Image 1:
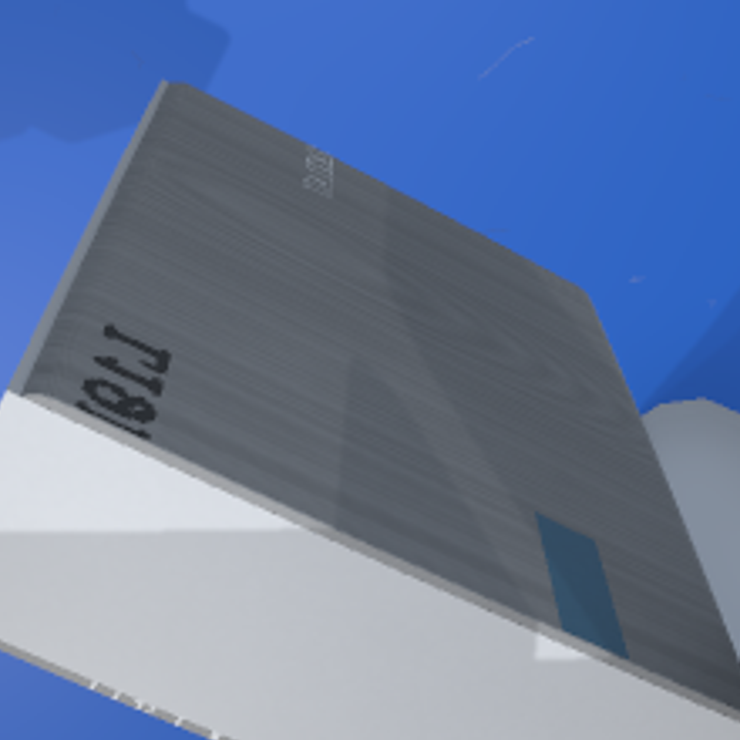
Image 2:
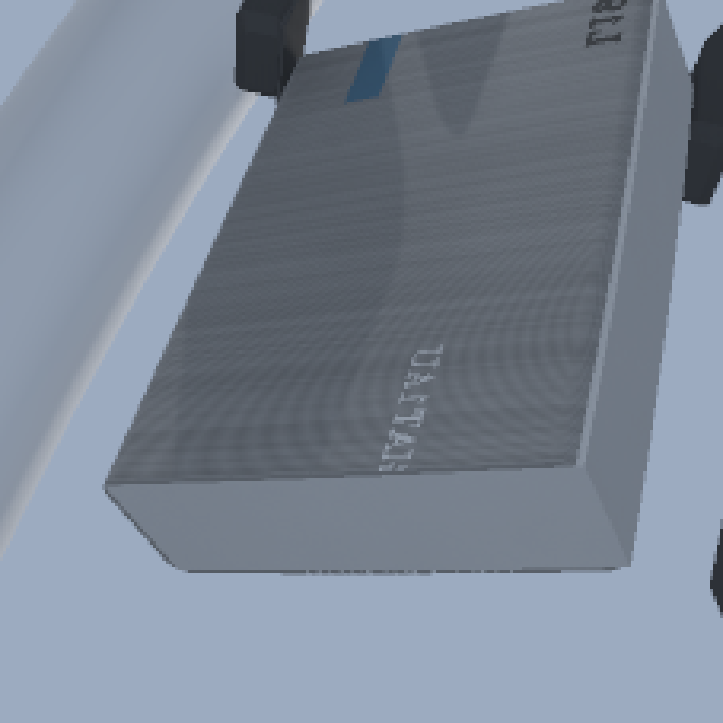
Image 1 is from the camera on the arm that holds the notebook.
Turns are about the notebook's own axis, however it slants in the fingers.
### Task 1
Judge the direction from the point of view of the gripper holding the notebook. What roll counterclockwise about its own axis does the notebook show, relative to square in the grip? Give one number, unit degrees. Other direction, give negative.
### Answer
-30
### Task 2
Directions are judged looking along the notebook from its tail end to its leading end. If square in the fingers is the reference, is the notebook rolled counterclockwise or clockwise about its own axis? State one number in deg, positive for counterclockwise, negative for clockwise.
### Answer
-30
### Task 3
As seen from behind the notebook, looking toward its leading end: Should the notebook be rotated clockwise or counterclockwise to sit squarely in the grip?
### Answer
counterclockwise
